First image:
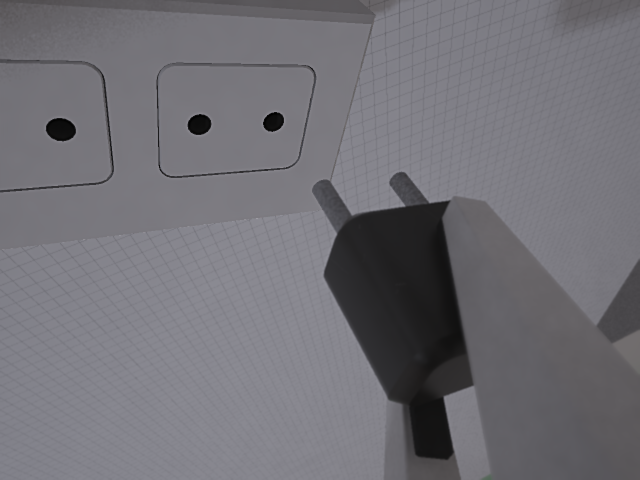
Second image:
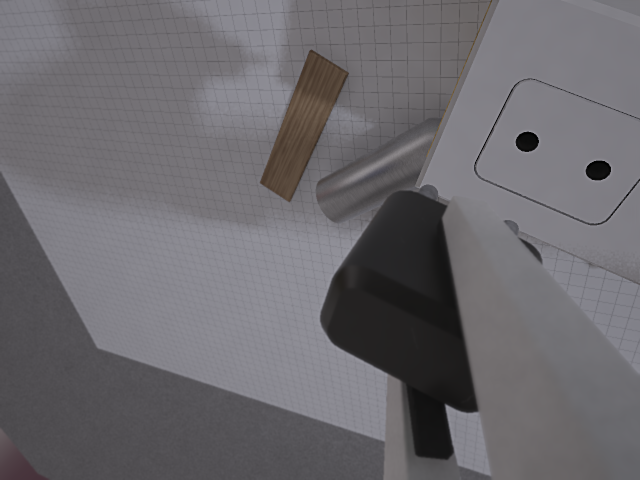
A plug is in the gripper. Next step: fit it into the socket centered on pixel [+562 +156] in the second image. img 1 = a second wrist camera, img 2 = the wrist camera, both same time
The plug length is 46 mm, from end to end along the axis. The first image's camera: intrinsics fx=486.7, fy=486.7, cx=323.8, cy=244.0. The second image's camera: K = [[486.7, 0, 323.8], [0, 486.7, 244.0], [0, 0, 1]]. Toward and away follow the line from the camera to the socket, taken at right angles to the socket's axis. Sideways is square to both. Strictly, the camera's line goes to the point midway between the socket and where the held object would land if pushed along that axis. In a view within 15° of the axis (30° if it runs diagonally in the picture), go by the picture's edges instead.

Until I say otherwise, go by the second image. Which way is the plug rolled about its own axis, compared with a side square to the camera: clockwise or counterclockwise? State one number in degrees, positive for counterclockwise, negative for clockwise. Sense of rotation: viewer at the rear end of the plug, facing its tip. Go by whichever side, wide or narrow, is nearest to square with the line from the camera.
-5
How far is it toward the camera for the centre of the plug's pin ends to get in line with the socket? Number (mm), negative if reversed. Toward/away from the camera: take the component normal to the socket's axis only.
1.2
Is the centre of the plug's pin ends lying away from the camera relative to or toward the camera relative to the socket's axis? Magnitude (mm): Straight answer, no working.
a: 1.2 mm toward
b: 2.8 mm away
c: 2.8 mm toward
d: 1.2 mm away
d
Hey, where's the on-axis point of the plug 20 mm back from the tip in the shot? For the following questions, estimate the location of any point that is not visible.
(448, 258)
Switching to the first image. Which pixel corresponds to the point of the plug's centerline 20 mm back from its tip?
(406, 248)
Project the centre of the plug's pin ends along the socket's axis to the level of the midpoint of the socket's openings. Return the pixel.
(302, 103)
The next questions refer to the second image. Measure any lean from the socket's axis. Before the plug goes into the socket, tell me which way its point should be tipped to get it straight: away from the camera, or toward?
Toward
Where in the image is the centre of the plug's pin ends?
(468, 209)
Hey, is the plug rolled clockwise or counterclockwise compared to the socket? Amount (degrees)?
0°
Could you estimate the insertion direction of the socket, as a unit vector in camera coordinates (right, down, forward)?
[0.41, -0.56, 0.72]
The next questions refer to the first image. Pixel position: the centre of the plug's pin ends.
(360, 182)
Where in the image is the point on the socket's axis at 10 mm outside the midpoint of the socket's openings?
(250, 146)
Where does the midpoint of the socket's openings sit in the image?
(237, 123)
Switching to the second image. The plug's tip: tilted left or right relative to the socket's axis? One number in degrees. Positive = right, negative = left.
0
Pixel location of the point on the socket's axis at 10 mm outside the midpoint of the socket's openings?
(559, 173)
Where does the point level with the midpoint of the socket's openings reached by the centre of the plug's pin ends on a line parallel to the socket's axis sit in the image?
(492, 148)
